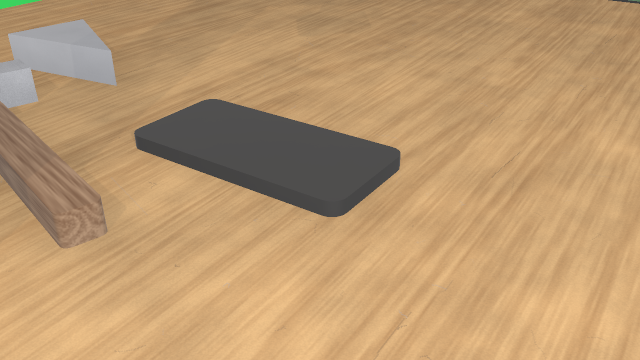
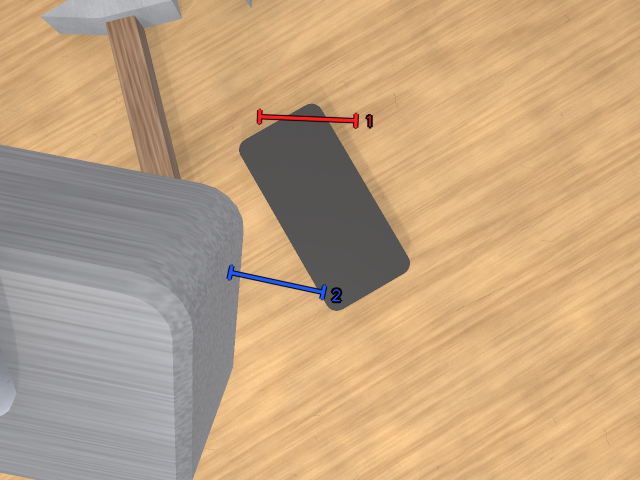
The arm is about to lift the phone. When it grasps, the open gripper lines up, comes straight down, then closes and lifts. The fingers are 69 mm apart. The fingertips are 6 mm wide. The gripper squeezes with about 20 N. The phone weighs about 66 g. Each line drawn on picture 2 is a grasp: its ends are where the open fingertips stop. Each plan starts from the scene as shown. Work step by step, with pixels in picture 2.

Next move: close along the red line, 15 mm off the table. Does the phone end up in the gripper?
Open fingertips: [259, 116] and [355, 120]
Way in: clear.
Between the pads: nothing. They close 7 mm short of it.
Answer: No

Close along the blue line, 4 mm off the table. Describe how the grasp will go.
Open fingertips: [230, 272] and [323, 292]
Way in: a finger hits the phone at [324, 288].
Answer: A finger hits the phone on the way in.
